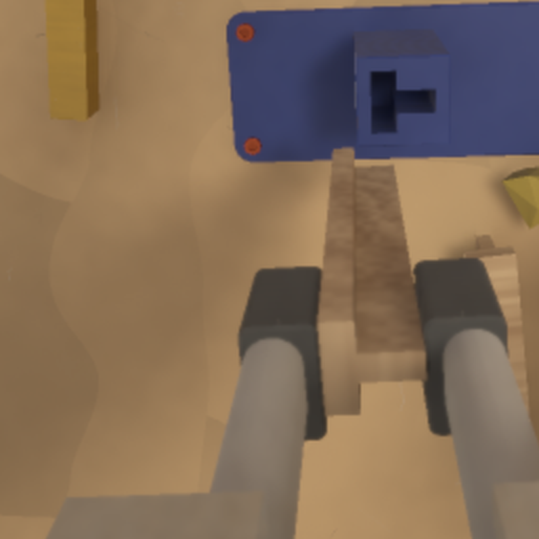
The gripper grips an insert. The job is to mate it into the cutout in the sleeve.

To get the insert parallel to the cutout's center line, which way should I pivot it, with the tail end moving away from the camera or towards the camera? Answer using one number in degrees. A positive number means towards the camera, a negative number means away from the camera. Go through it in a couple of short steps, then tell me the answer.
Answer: Tip at [364, 175]
50 mm back along its center line: [369, 275]
If it were straight, that would be at [372, 283]
The difference has a component of 8.4 px towards the camera
At about 5.57 px/mm, that's 8.4 / 5.57 = 1.5 mm
Its tail end leans asin(1.5 / 50) = 2° that way, so its tip points away from the camera
So: -2

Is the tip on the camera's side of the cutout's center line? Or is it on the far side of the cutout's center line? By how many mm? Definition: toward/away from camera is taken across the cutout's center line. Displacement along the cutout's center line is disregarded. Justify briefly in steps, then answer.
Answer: Tip at [364, 175], cutout at [403, 101]
Gap along the axis ≈ 5.0 mm
Pushed straight in, it lands at [364, 167]
Its miss has a component of 59.0 px away from the camera
Scale that way ≈ 4.1 px/mm
Offset = 59.0 / 4.1 = 14.4 mm
So: 14.4 mm to the far side

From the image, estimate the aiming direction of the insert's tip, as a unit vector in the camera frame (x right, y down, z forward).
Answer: [0.04, -0.21, 0.98]
